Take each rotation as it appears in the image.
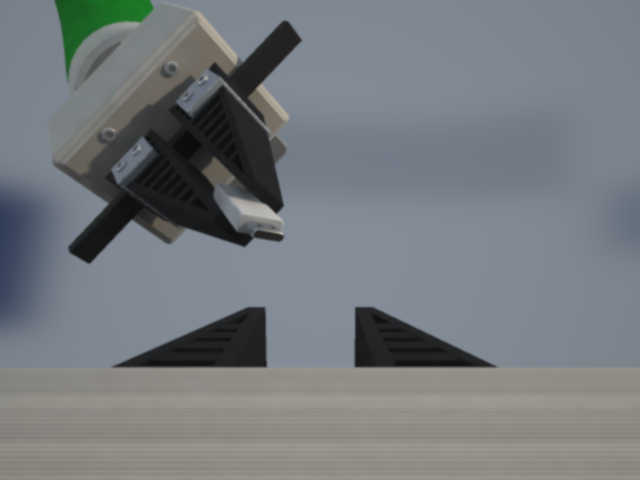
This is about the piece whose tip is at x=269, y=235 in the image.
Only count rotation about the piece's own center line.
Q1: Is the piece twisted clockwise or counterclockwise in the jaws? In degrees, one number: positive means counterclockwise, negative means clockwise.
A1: 30
